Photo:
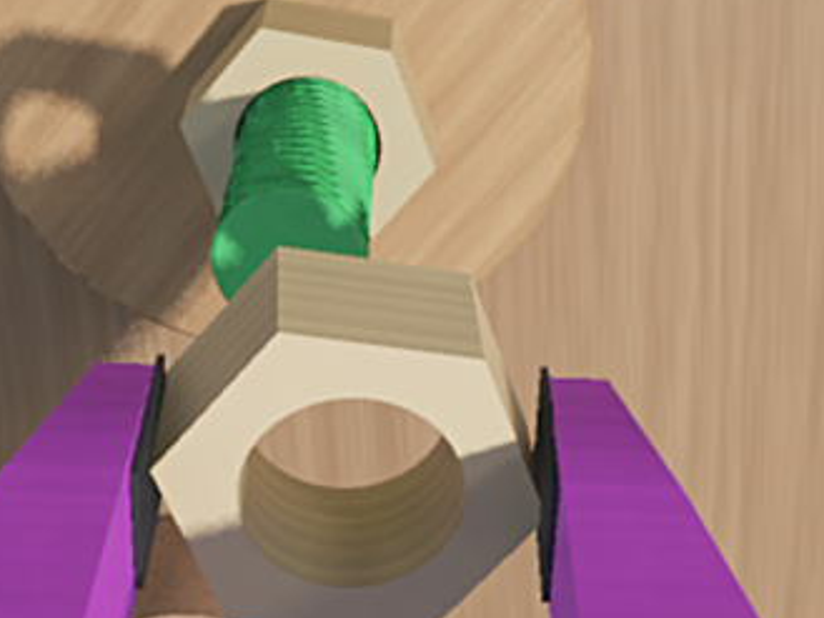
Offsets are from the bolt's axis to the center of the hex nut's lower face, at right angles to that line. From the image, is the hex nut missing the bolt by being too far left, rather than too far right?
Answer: No
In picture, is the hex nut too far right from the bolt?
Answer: Yes
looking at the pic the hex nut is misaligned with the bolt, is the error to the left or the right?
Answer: to the right
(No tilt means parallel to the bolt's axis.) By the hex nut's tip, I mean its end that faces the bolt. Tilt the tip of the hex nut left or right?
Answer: Right
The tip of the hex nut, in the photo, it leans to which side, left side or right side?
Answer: left
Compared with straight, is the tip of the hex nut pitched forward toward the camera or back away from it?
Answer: The tip is pitched forward toward the camera.
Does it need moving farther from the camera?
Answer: Yes.
